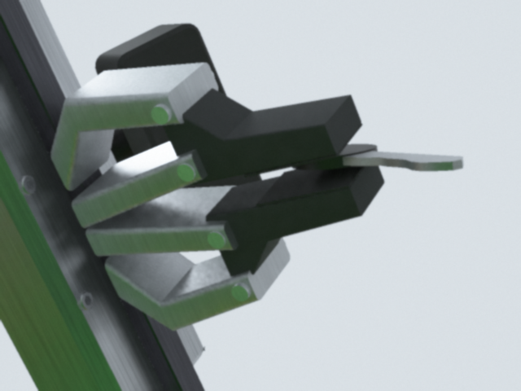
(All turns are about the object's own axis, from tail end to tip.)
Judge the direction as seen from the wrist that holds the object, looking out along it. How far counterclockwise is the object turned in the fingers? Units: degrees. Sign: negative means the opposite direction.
18
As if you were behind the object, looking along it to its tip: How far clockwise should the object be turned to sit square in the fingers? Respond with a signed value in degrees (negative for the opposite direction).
18
